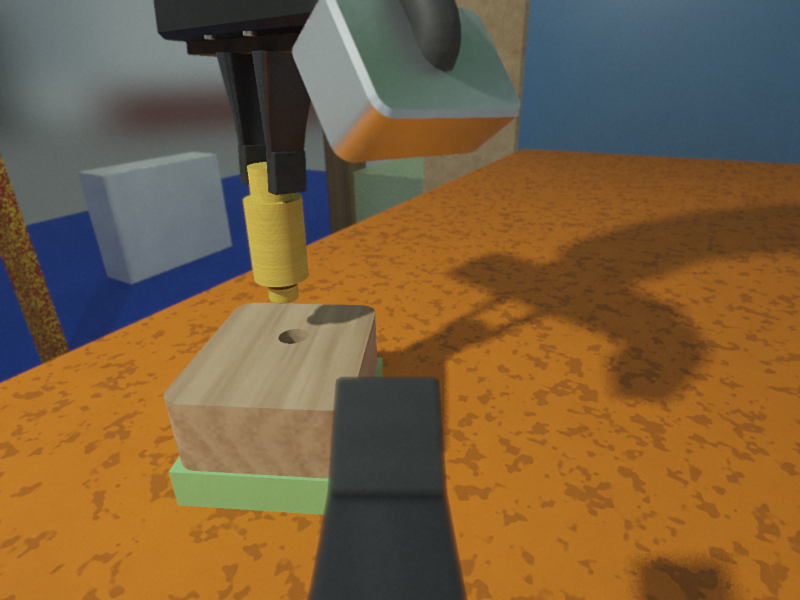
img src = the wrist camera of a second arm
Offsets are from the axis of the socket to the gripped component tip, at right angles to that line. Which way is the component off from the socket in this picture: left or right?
left
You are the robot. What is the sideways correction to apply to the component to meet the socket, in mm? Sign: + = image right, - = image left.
+2.1 mm
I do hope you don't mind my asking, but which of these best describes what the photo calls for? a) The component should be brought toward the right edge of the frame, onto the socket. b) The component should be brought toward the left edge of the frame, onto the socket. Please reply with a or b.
a
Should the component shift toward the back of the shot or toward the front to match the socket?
Toward the front
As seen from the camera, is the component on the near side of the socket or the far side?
far
